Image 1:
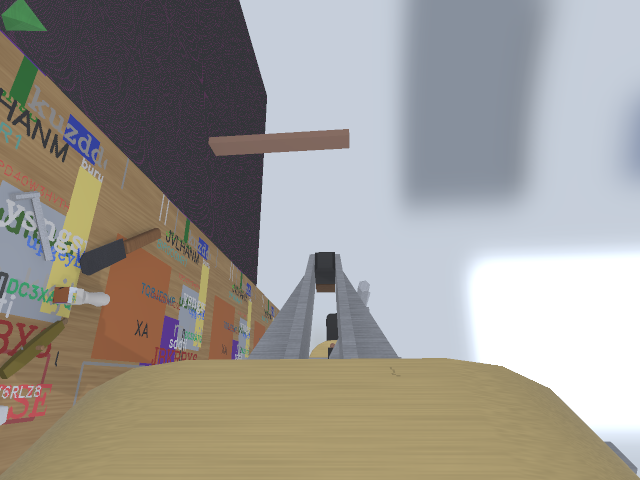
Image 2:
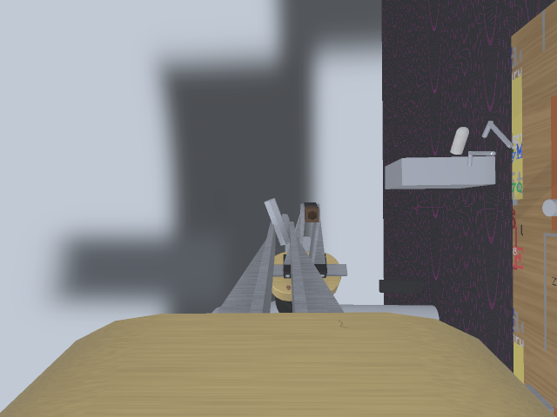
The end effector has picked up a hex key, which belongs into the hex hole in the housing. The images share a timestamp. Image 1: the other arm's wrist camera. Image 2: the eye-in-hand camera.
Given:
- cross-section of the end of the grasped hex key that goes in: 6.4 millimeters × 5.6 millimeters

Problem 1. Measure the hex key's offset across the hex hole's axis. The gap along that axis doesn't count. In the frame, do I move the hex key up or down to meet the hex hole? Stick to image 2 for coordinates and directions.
up
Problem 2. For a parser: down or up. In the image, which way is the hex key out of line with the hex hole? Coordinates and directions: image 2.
down
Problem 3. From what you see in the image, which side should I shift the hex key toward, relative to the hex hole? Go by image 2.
The right
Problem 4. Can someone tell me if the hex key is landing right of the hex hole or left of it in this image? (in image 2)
It's landing left of it.
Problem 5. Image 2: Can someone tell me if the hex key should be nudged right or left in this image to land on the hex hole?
It should be nudged right.
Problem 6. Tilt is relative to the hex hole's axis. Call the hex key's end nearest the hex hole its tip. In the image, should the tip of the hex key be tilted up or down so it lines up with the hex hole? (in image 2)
up
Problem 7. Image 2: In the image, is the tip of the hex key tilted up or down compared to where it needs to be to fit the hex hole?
down
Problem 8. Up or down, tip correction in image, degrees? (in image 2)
Up 4°
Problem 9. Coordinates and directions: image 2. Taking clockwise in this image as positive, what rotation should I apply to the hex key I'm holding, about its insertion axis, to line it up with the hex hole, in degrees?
+20°
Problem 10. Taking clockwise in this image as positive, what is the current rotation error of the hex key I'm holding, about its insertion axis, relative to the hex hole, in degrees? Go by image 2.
-20°
